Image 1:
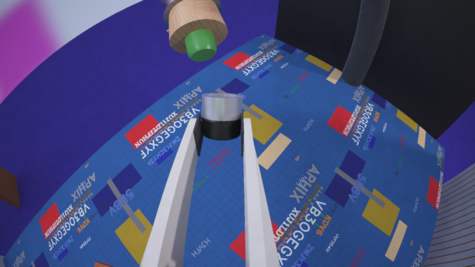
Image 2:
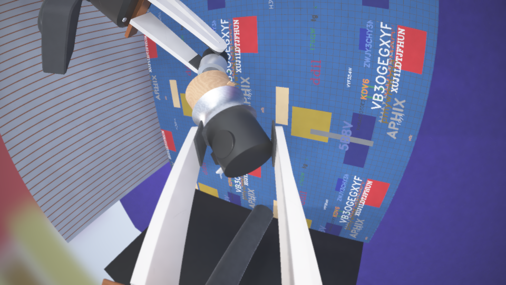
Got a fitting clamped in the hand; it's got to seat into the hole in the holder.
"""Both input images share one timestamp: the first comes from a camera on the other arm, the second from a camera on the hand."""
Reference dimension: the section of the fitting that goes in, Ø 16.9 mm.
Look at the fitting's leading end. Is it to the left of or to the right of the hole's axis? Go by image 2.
Left

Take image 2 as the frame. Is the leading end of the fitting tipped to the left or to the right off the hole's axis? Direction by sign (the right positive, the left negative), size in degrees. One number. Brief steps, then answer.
Leading end at (202, 80)
50 mm back along its center line: (229, 127)
If it were straight, that would be at (191, 135)
The difference has a component of 36.4 px to the right
At about 1.58 px/mm, that's 36.4 / 1.58 = 23.0 mm
Its back end leans asin(23.0 / 50) = 27° that way, so its leading end points to the left
Answer: -27

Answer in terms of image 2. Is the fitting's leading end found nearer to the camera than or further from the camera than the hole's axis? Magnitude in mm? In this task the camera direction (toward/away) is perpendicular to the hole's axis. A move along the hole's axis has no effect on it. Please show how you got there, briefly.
Image 2: leading end at (202, 80), hole at (211, 74)
Image 1: leading end at (203, 55), hole at (222, 95)
Let g be the gap along the axis, d the offset away from image 2's camera, and s the offset to the right in image 2
s ≈ -6.4 mm
In image 2 it looks 5.5 mm out along the axis: 0.68 g + 0.73 d + 0.02 s = 5.5
In image 1 it looks 22.4 mm out along the axis: 0.99 g + 0.04 d + 0.12 s = 22.4
Solving: g = 24.0 mm, d = -14.6 mm
Answer: 14.6 mm nearer

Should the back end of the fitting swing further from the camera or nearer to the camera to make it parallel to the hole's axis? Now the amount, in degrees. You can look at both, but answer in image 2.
10° further
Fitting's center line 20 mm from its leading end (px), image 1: (196, 28)
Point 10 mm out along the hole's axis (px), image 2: (210, 82)
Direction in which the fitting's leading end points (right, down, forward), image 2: [-0.48, -0.76, 0.44]
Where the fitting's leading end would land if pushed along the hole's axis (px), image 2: (207, 60)
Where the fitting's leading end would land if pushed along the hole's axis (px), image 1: (202, 96)
